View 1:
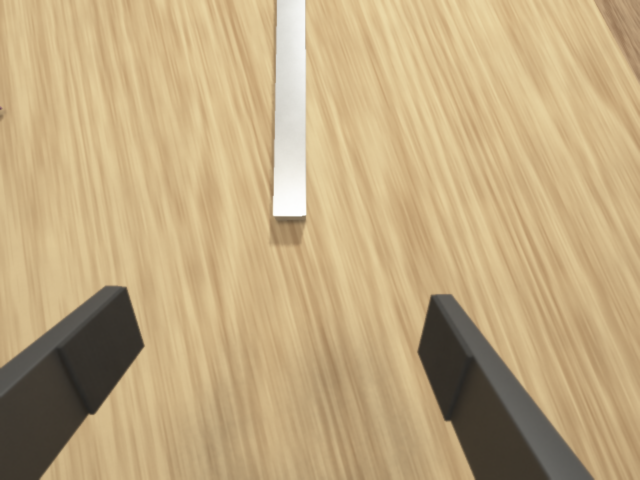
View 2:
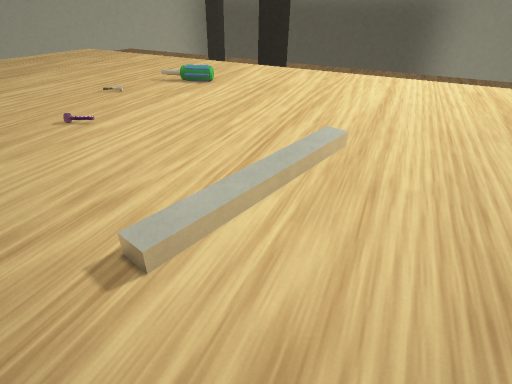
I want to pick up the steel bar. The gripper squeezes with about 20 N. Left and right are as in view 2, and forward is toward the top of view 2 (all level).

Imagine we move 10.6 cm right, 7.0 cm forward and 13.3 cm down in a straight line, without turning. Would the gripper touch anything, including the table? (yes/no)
yes
